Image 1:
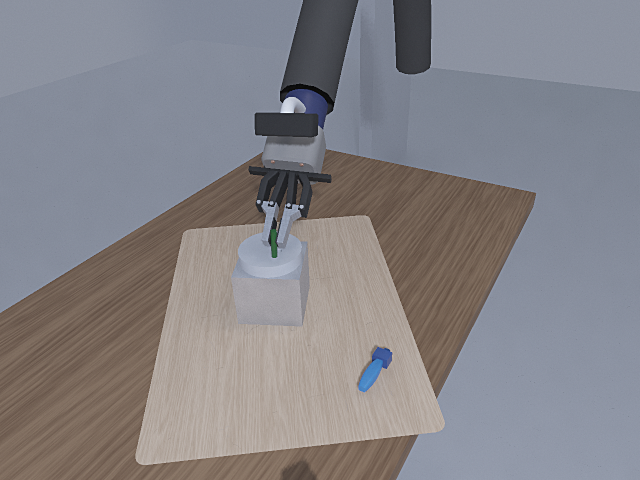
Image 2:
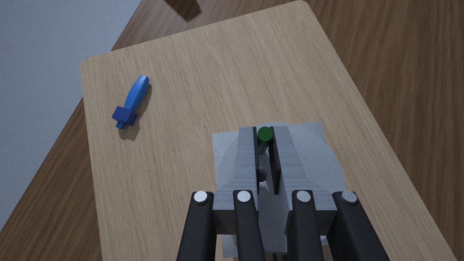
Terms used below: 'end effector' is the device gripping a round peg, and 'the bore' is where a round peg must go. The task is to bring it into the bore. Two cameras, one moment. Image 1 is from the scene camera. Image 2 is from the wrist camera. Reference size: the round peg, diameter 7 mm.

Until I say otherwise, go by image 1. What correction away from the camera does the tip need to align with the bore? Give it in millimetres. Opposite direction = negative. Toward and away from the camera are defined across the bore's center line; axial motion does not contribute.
+14.5
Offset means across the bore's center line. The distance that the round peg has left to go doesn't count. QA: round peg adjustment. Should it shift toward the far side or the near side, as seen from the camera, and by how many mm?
Far side, 14.5 mm
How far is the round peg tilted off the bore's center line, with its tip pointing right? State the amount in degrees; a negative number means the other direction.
-3
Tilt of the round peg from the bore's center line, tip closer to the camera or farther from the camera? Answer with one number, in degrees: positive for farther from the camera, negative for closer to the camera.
0
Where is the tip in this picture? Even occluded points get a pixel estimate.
(274, 256)
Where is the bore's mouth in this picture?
(278, 250)
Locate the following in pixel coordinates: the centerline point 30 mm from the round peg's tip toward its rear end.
(273, 233)
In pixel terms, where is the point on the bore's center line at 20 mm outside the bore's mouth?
(277, 236)
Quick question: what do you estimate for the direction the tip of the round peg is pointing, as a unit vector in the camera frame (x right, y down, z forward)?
[-0.01, 0.84, 0.53]
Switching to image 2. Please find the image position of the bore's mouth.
(260, 175)
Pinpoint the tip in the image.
(260, 149)
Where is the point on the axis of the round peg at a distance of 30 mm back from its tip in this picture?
(264, 136)
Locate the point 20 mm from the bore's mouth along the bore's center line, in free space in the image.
(264, 170)
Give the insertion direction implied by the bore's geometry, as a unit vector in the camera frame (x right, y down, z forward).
[0.02, 0.32, 0.95]
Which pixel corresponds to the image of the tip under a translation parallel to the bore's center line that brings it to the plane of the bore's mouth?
(260, 150)
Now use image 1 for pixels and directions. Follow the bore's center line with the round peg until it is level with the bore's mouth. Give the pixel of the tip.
(274, 258)
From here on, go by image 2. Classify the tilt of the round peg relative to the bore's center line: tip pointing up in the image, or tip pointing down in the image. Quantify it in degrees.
Up, 1°
